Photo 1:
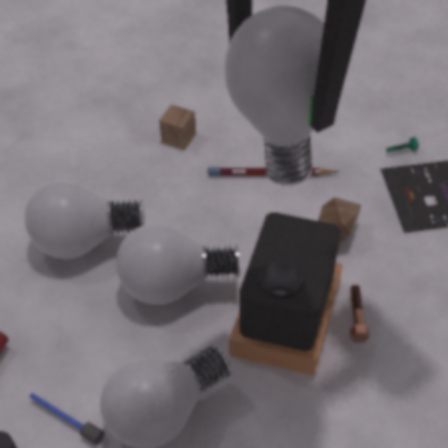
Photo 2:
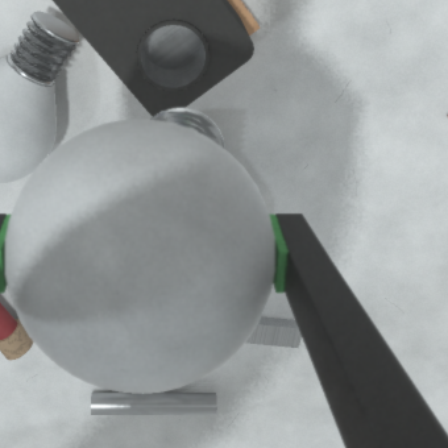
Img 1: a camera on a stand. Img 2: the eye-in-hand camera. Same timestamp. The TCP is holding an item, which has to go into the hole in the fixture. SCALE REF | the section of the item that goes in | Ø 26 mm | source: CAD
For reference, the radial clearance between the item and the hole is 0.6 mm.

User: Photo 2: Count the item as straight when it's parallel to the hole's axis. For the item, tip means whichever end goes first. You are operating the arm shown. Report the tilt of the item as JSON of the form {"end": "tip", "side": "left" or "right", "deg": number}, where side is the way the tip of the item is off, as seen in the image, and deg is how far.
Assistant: {"end": "tip", "side": "right", "deg": 11}
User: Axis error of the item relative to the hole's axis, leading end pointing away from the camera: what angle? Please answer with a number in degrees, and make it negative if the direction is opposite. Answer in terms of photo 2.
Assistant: +2
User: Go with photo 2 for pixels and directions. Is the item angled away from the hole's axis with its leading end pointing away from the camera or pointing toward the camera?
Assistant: away
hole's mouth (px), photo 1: (281, 277)
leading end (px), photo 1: (289, 173)
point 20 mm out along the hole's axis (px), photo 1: (282, 257)
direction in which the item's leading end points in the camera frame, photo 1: [0.10, 0.65, 0.76]
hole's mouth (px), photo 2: (173, 56)
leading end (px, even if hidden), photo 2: (182, 146)
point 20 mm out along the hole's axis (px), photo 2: (174, 71)
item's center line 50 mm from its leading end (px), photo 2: (149, 229)
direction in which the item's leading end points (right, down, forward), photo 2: [0.20, -0.38, 0.91]
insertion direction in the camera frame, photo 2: [0.00, -0.39, 0.92]
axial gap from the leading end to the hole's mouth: 92.2 mm
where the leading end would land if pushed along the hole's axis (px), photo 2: (174, 57)
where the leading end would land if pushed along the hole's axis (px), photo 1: (281, 278)
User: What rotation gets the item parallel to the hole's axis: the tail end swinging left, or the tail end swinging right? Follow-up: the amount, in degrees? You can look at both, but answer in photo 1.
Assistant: right, 7°
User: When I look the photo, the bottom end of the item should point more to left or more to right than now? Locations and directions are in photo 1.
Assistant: left
